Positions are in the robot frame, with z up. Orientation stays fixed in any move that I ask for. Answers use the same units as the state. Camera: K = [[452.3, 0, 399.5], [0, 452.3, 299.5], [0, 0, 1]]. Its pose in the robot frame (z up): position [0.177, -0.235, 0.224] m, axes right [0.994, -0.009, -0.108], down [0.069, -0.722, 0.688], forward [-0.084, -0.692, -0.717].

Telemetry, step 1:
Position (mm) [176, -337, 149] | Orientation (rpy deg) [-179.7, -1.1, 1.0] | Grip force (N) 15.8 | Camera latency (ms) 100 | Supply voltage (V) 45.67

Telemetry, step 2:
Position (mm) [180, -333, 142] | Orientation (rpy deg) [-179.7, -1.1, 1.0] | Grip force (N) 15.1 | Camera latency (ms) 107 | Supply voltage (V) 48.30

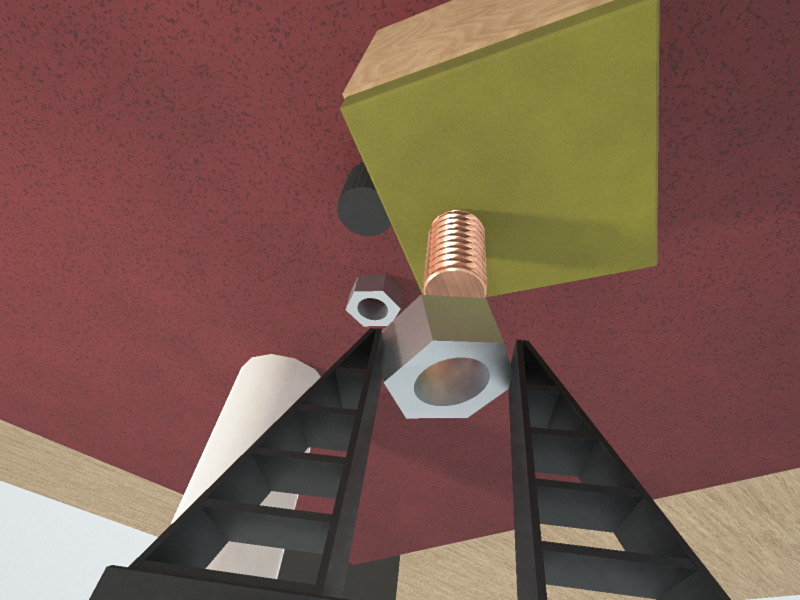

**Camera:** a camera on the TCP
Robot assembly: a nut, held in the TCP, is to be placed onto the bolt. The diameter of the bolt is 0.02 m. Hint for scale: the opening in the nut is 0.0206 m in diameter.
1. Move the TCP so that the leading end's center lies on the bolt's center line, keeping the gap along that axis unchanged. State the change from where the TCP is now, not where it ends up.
[4, 5, 0]
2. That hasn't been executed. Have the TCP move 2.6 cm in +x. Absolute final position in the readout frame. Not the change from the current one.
[206, -333, 142]
